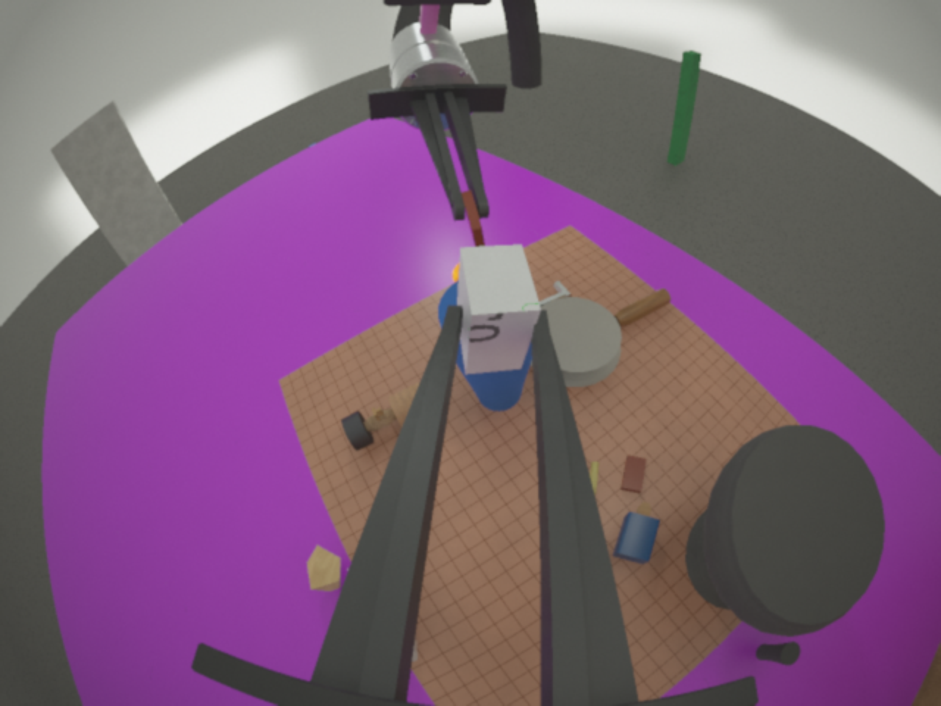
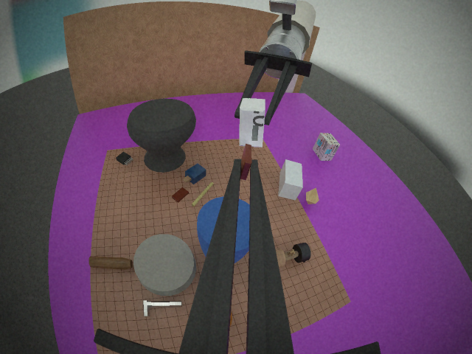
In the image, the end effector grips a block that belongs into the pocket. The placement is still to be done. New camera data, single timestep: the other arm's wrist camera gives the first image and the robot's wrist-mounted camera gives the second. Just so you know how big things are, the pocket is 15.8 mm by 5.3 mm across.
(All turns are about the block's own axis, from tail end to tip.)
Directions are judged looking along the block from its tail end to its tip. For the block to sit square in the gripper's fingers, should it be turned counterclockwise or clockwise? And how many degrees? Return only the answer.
12° counterclockwise

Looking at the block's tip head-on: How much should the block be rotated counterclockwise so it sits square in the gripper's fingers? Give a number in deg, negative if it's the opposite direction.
-12

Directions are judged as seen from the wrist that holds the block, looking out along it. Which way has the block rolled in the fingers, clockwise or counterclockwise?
Clockwise

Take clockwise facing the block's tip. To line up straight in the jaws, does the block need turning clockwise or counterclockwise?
Clockwise
